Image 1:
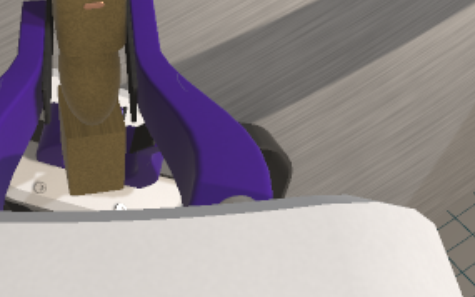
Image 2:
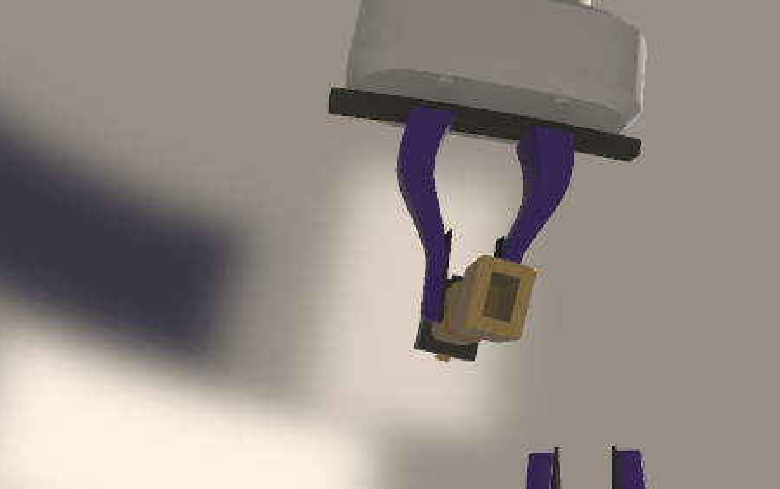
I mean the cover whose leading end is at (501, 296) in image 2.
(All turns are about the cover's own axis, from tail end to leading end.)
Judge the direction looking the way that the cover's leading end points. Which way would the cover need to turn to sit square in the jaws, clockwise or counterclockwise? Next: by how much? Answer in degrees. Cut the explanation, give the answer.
clockwise, 8 degrees

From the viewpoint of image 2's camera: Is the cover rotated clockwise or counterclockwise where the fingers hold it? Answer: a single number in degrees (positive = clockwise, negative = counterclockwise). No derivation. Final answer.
8

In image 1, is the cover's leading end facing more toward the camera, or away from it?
away

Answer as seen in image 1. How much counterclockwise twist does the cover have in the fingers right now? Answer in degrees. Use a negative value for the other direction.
8

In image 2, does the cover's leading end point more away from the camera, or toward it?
toward
